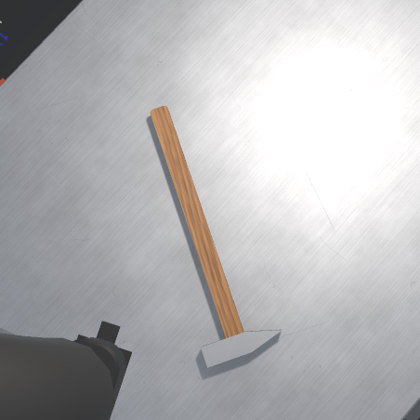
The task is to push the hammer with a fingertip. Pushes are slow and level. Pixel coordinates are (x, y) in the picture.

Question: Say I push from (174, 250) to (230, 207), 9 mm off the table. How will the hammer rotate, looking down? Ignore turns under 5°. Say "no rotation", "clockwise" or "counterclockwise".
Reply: clockwise

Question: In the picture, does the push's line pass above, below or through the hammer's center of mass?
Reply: Above it

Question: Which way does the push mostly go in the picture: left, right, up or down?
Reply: right
